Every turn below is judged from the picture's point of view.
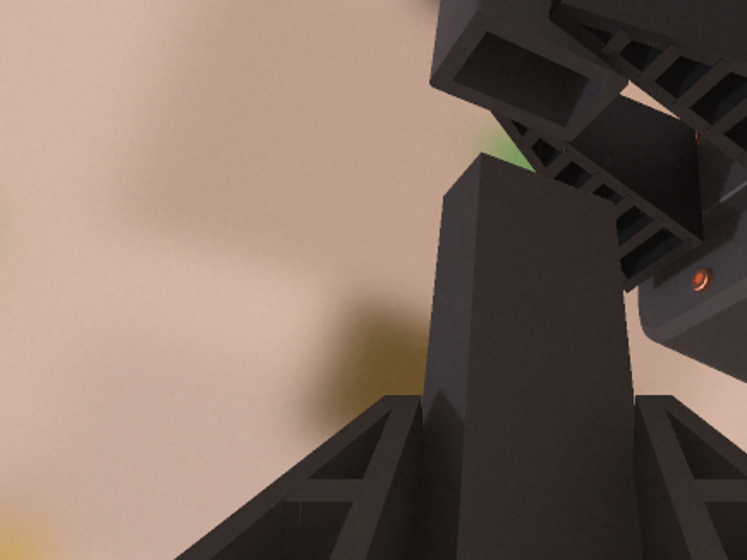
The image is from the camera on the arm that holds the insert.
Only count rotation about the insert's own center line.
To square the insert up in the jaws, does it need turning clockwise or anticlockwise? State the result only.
Anticlockwise
